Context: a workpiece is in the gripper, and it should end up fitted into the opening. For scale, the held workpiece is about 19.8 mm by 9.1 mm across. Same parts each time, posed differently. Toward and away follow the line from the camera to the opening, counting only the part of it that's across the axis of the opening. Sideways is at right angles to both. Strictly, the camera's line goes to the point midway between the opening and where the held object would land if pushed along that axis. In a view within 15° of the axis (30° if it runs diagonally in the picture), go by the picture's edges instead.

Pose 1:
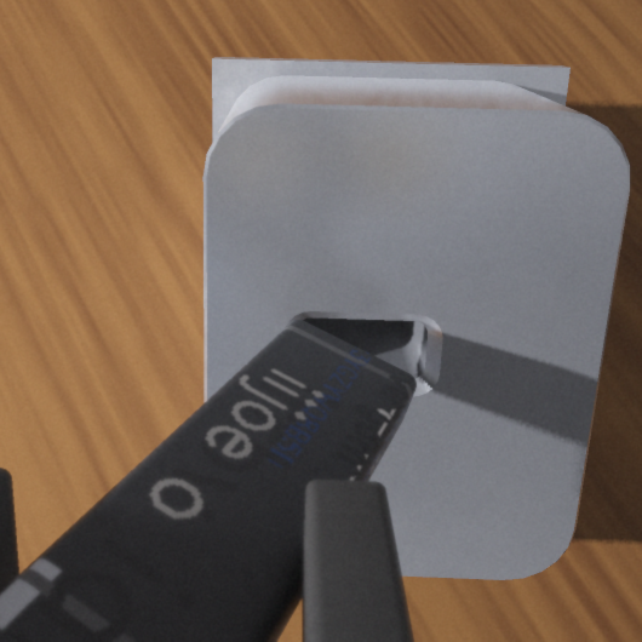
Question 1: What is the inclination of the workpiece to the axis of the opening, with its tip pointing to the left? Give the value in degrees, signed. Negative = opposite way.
-24
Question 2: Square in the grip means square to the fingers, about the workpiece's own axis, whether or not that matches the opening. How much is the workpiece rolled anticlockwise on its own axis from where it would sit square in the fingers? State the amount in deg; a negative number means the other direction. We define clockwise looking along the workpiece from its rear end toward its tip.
-15
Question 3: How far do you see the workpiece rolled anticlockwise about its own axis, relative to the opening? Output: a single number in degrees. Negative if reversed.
-15

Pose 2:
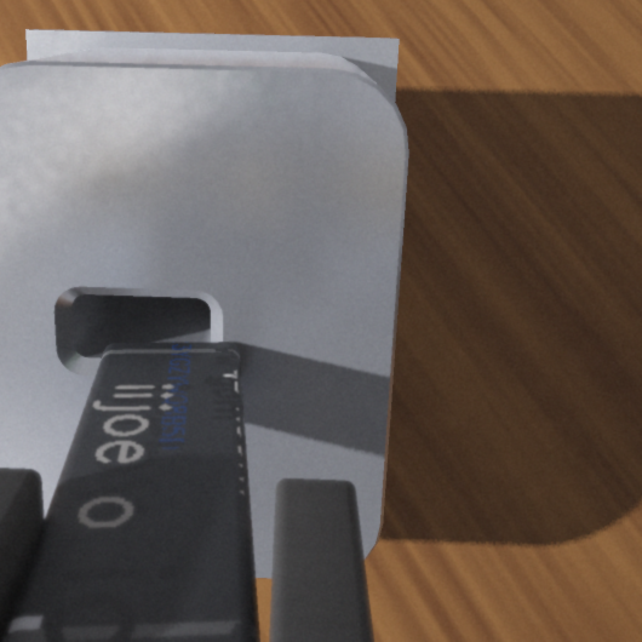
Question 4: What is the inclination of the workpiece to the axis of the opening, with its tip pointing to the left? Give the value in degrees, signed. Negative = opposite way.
5
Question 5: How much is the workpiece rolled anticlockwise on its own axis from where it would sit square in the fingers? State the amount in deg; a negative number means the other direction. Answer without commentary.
0
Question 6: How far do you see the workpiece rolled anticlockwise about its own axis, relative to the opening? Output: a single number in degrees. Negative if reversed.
0

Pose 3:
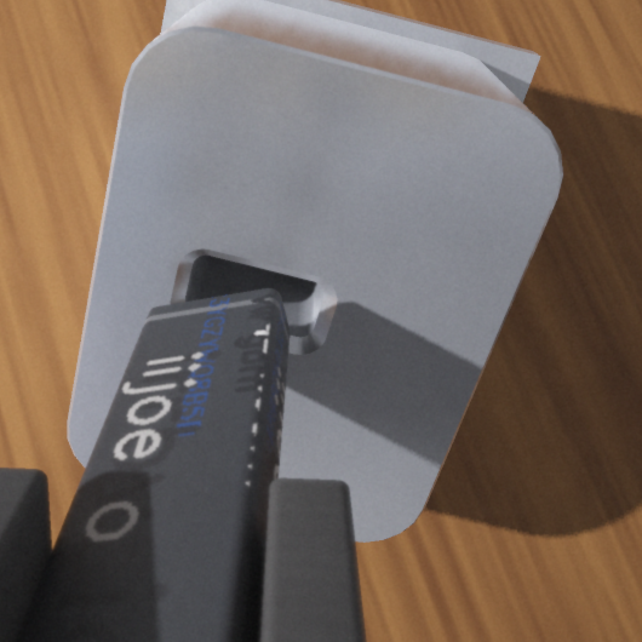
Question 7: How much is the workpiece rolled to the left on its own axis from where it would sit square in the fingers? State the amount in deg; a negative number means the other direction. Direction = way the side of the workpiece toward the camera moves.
14
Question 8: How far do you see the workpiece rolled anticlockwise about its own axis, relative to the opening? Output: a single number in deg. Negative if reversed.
27

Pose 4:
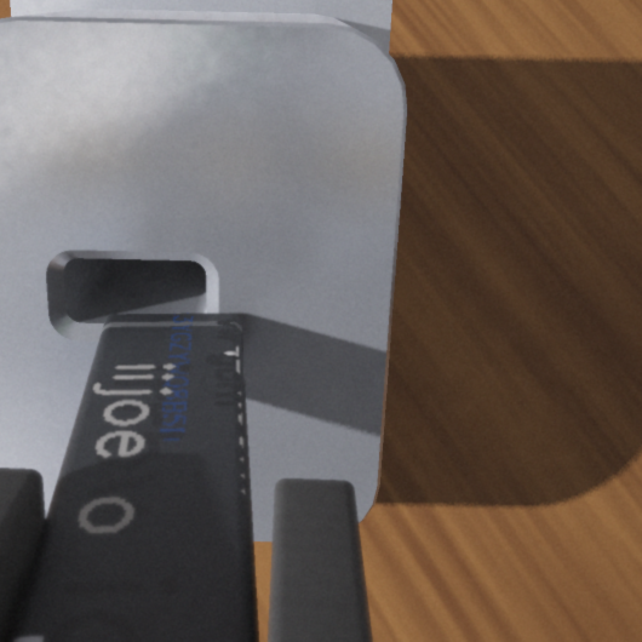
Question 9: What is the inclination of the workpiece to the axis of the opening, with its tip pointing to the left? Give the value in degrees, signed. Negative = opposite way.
5
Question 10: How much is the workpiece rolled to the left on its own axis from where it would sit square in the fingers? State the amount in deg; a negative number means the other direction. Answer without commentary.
0
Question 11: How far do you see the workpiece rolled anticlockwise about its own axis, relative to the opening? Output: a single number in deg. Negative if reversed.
0

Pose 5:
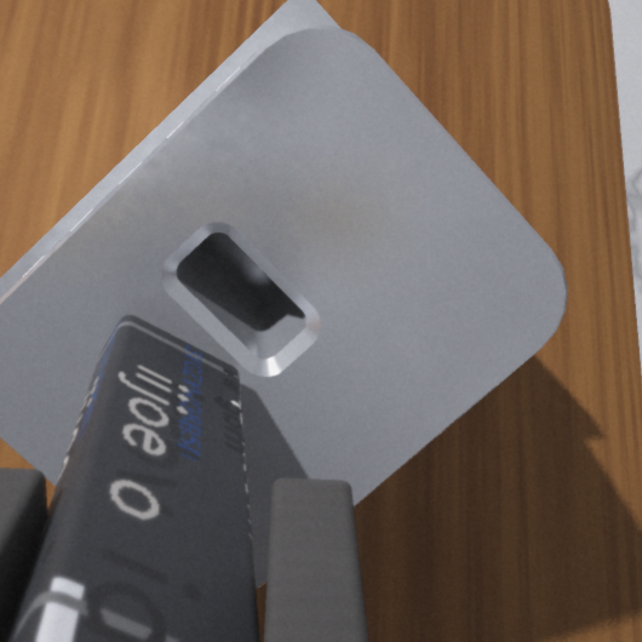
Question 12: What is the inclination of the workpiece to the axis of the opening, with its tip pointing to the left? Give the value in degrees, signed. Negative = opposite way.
3
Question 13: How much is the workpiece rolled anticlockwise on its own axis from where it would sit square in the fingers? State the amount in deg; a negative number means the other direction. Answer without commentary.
-30
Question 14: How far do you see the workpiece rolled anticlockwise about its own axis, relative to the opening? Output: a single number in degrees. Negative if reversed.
16

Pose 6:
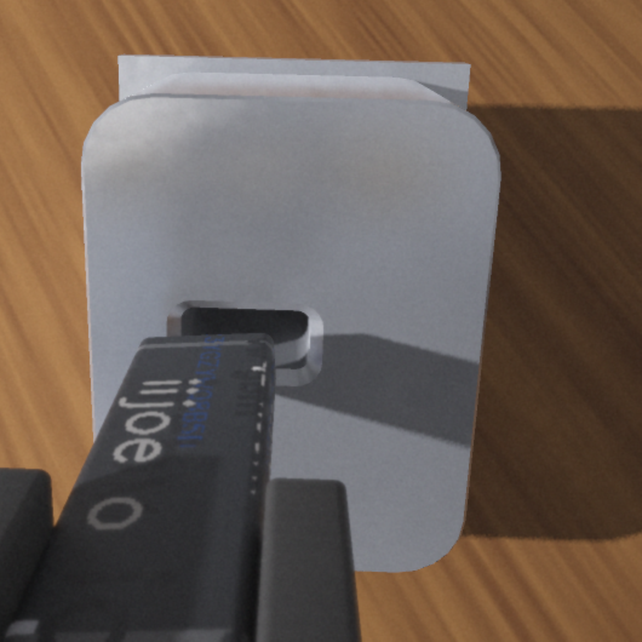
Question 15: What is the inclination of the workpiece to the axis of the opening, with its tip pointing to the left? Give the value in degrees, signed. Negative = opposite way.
0
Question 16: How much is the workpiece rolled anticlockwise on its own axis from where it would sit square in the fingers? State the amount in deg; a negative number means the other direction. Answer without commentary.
4
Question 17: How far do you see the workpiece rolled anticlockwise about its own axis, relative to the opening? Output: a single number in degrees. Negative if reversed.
4

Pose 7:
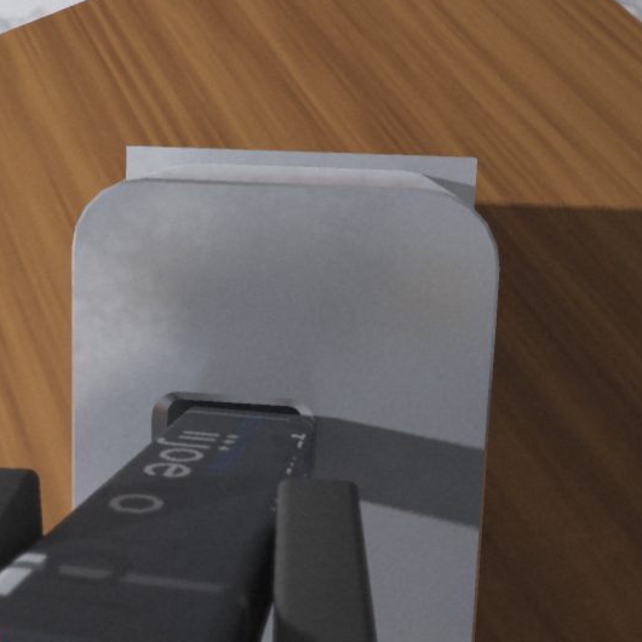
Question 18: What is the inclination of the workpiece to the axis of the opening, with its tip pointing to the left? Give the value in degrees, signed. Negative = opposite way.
-6
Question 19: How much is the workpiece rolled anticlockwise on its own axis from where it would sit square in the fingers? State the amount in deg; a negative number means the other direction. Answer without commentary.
-1
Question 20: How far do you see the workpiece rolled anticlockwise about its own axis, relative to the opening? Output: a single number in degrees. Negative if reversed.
0

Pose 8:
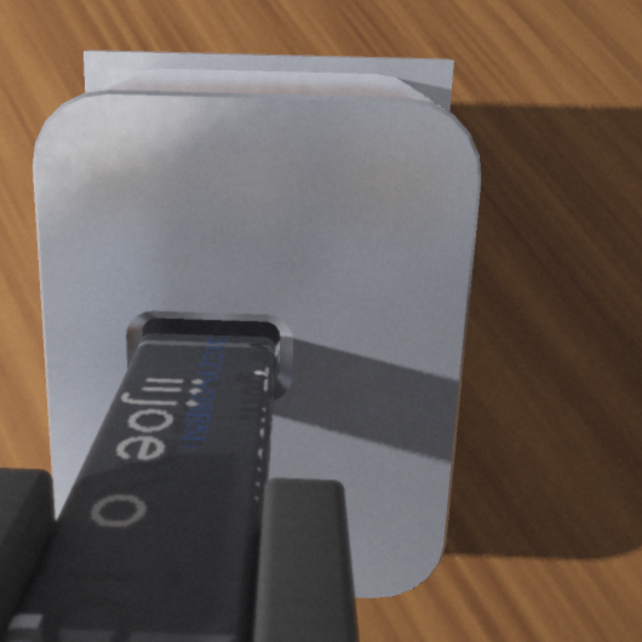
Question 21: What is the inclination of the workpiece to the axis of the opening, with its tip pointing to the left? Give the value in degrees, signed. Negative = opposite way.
0
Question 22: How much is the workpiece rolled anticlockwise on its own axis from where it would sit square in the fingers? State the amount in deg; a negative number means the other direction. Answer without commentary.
0
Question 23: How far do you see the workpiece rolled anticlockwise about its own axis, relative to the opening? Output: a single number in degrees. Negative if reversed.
0
